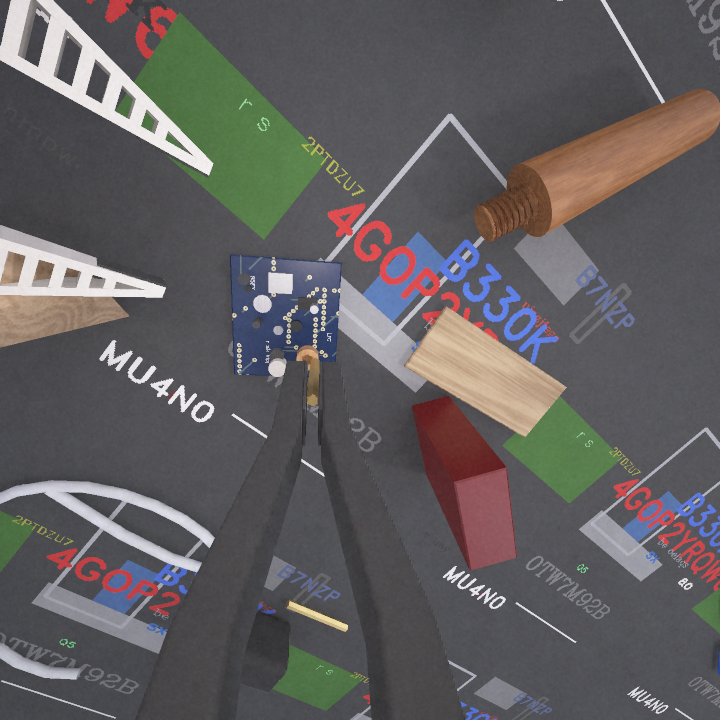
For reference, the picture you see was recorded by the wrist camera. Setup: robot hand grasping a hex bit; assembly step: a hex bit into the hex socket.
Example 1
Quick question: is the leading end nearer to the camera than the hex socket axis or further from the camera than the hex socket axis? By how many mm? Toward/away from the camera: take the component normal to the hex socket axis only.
further, 0.7 mm
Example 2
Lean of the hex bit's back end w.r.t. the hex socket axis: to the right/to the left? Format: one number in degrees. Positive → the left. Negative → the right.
1
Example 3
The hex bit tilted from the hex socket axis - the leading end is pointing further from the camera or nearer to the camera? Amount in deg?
further, 3°
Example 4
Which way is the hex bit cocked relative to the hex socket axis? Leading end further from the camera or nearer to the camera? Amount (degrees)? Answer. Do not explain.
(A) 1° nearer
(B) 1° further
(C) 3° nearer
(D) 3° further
D
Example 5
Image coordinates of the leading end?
x=315, y=362
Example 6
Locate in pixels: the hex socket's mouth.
x=307, y=360
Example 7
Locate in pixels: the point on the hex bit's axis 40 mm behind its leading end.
x=312, y=395
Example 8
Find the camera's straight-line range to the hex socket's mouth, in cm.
16.6 cm
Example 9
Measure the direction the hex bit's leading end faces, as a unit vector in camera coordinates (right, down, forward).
[-0.10, -0.28, 0.95]
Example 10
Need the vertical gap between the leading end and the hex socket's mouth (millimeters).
0.2 mm
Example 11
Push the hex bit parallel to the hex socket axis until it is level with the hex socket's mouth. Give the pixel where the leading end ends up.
x=315, y=362
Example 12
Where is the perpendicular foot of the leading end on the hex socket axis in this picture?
x=307, y=360
